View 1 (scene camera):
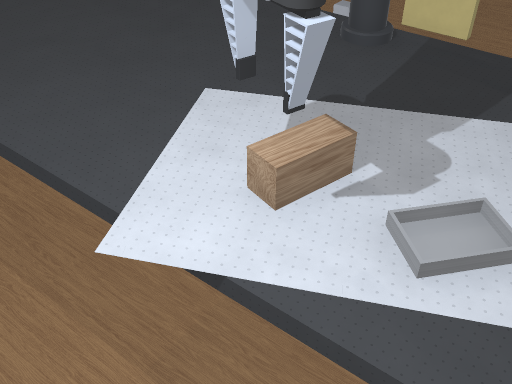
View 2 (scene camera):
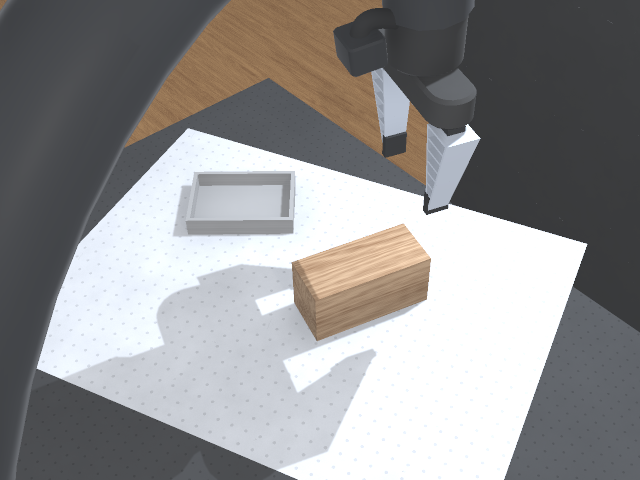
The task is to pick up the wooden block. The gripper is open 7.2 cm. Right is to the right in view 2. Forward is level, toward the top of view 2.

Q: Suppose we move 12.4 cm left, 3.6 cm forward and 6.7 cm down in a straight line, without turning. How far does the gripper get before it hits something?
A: All the way
